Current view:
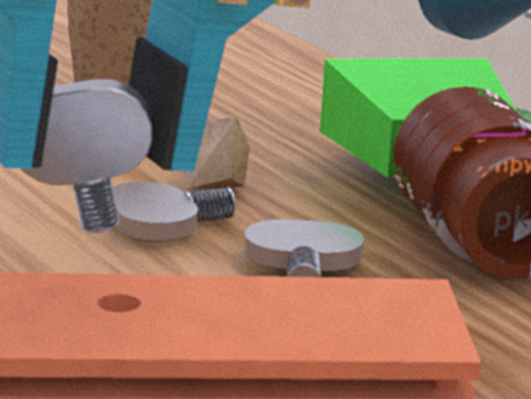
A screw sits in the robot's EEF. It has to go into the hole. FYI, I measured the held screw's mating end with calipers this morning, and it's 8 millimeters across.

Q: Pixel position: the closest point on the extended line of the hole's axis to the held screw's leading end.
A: (121, 238)

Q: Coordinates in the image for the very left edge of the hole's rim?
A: (96, 302)

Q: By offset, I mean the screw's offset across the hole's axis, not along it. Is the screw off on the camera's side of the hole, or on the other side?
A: the other side

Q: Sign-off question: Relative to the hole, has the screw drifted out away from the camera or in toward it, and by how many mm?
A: Out away from the camera, 7.1 mm

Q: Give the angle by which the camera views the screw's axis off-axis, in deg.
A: 64 deg

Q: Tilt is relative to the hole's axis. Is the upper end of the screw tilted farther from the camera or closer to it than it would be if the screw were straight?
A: closer

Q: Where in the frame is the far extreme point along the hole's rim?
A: (119, 294)

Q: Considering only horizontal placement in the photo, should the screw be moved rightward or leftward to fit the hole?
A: It should be moved rightward.

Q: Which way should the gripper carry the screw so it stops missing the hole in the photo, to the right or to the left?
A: It should carry it to the right.

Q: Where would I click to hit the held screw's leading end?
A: (100, 225)

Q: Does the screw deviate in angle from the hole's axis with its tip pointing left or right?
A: right

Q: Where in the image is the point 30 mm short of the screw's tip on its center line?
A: (72, 91)

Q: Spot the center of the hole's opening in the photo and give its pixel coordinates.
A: (119, 303)

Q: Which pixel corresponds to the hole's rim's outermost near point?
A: (118, 312)

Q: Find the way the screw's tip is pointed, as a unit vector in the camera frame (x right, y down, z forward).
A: [0.11, 0.91, 0.40]

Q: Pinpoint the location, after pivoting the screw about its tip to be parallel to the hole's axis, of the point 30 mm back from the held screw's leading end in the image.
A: (105, 85)

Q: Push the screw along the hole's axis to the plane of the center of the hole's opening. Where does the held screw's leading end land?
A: (99, 288)
